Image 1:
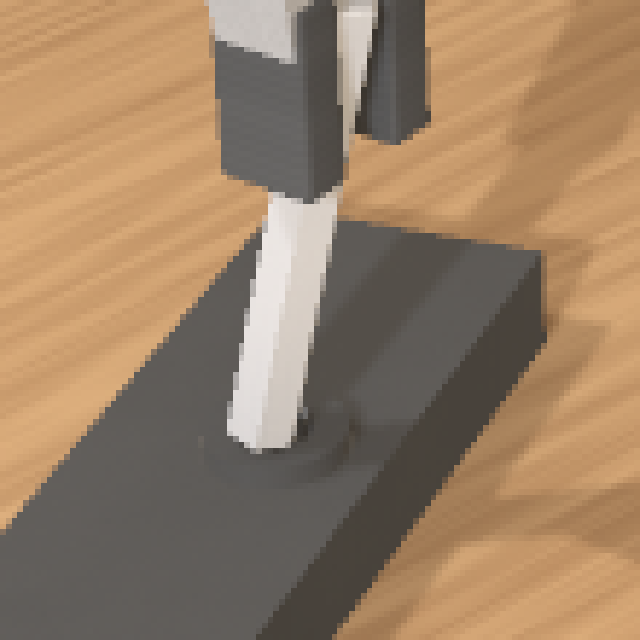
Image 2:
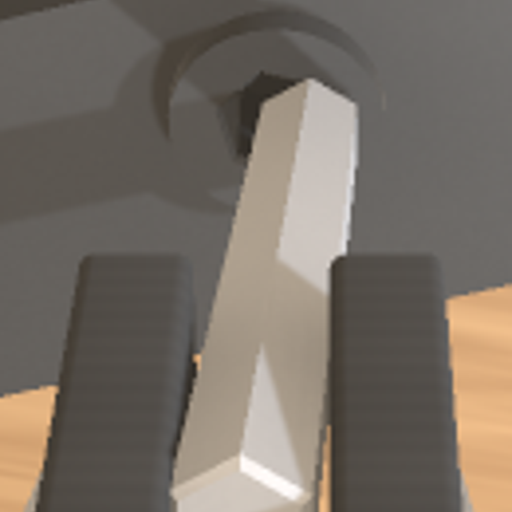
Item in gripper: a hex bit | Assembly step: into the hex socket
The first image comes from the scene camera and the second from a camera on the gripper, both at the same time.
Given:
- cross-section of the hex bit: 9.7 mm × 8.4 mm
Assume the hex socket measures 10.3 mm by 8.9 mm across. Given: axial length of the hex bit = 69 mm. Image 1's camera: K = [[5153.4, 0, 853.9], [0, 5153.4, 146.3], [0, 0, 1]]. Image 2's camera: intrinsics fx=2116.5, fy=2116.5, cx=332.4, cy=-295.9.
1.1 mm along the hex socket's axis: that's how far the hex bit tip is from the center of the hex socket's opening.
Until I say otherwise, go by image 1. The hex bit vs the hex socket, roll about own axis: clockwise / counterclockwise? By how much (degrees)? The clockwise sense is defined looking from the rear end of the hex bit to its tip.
Clockwise, 15°

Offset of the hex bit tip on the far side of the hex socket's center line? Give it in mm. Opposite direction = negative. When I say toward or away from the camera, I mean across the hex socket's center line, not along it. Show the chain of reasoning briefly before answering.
Image 1: tip at [260, 431], hex socket at [274, 426]
Image 2: tip at [310, 127], hex socket at [276, 123]
Let g be the gap along the axis, d the offset away from image 1's camera, and s the offset to the right in image 1
s ≈ -1.8 mm
In image 1 it looks -0.4 mm out along the axis: 0.84 g + 0.54 d = -0.4
In image 2 it looks 3.1 mm across the axis (right is positive): -0.72 d - 0.69 s = 3.1
Solving: g = 1.2 mm, d = -2.6 mm
Final answer: -2.6

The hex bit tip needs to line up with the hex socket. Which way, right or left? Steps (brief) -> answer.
Tip at [260, 431], hex socket at [274, 426]
Gap along the axis ≈ 1.1 mm
Pushed straight in, it lands at [261, 438]
Its miss has a component of 14.0 px left
Scale that way ≈ 7.8 px/mm
Offset = 14.0 / 7.8 = 1.8 mm
Final answer: Right

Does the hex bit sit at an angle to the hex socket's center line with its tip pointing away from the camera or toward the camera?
Away

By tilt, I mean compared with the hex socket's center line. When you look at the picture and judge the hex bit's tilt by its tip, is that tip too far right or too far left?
The tip is too far left.

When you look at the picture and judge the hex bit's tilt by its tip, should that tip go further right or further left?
The tip should go further right.

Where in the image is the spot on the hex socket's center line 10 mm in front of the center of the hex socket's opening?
[269, 361]

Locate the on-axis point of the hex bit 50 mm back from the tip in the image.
[320, 116]

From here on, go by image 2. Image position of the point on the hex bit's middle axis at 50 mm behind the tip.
[265, 387]

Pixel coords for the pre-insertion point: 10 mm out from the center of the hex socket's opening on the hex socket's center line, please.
[273, 187]

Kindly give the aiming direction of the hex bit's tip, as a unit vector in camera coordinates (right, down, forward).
[0.05, -0.15, 0.99]

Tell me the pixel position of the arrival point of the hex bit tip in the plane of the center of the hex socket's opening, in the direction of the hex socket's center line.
[310, 120]
